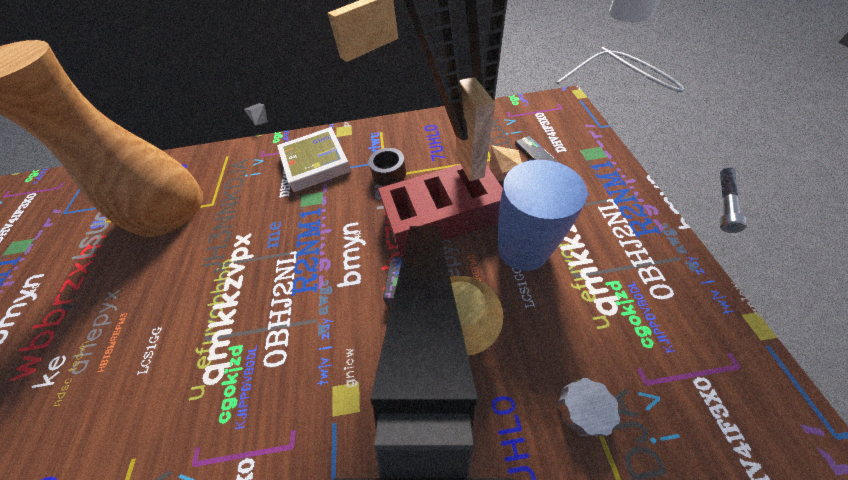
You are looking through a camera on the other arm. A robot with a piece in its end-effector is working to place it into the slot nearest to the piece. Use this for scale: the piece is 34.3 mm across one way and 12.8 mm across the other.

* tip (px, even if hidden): [469, 166]
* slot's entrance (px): [471, 181]
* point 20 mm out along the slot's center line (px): [473, 164]
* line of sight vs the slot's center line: 44°
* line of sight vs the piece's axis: 49°
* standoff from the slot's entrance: 12 mm
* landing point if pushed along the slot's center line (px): [468, 176]
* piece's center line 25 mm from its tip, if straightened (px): [470, 141]

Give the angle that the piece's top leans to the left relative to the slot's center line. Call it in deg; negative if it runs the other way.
-1

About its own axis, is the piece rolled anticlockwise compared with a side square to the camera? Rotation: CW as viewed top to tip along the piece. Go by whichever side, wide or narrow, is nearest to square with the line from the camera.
yes

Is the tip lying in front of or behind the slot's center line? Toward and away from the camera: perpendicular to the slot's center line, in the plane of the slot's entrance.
behind

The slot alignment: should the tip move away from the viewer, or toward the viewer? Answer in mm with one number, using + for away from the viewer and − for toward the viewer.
-6

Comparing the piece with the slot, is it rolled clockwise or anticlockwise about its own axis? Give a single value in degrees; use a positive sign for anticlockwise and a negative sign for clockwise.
-3
